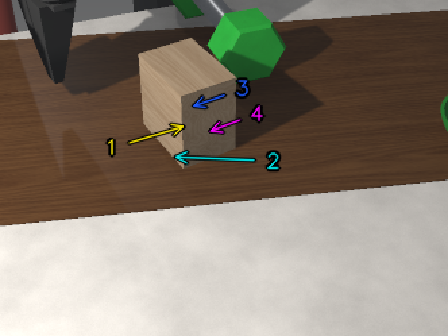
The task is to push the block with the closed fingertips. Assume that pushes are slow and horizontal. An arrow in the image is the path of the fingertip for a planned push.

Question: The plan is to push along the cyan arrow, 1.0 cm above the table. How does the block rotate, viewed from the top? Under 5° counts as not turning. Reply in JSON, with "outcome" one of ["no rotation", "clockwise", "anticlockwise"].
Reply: {"outcome": "clockwise"}
